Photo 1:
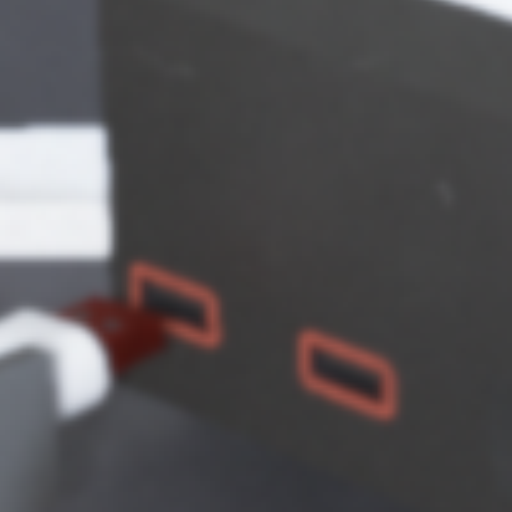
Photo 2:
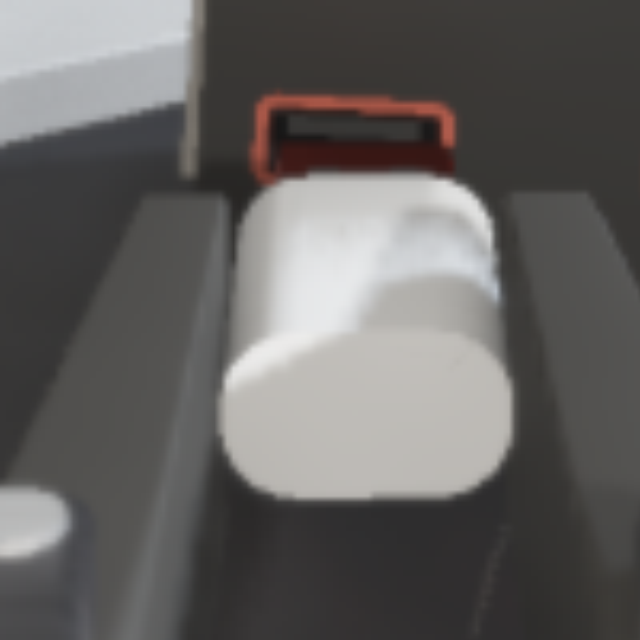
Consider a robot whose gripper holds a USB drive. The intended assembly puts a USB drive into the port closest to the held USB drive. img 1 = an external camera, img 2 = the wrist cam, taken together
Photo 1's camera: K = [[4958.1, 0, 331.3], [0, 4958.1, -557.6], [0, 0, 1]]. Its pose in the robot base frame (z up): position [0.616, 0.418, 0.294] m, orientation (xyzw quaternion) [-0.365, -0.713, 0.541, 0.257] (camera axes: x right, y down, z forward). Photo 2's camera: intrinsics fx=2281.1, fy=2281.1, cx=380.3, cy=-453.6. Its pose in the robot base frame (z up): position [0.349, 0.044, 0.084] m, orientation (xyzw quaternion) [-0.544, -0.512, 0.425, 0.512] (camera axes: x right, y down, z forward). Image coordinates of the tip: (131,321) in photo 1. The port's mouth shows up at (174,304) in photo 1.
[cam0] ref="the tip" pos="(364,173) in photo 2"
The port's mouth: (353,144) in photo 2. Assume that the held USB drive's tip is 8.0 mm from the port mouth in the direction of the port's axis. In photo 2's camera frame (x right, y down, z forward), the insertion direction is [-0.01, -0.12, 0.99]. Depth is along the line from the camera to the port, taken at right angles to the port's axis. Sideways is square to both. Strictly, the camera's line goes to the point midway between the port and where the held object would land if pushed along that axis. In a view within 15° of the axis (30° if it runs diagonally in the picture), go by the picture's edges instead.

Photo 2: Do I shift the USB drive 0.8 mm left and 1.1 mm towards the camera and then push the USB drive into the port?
No. That move goes the wrong way. Twist the USB drive 4 degrees clockwise, as seen from its back end. Move the USB drive 0.8 mm left and 1.1 mm away from the camera. Then guide it straight in.
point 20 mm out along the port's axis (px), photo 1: (56,362)
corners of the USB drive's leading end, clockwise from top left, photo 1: (95,292), (164,315), (168,349), (98,327)
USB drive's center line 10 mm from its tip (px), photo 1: (72,350)
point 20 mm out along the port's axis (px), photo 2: (353,262)
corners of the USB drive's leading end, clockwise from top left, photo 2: (277,142), (451,140), (451,203), (278,205)
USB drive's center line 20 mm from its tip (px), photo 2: (365,302)
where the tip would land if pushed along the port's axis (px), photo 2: (364,130)
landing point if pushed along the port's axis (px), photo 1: (178,298)
